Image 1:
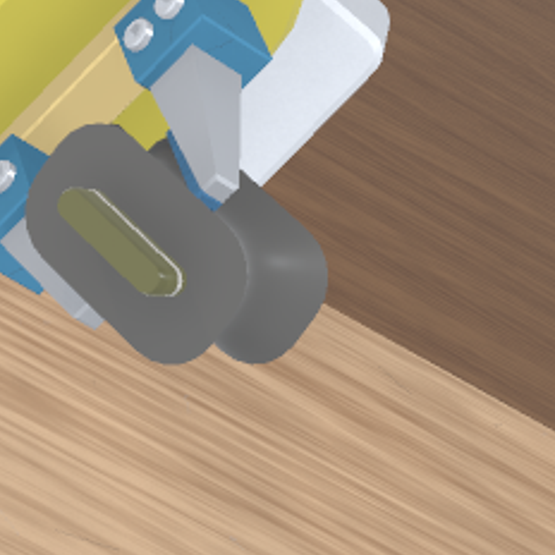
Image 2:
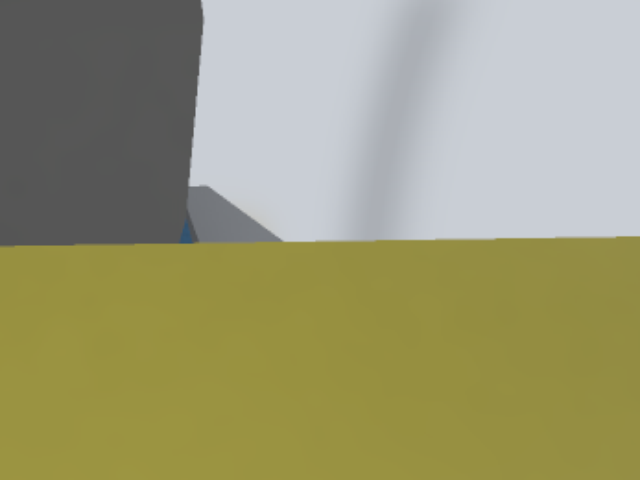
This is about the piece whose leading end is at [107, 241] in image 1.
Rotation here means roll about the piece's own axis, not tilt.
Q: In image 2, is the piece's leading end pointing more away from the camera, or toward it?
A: away

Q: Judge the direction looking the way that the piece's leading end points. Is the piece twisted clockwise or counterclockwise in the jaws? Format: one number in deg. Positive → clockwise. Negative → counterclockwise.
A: 9

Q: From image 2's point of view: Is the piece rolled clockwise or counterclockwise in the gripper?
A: clockwise
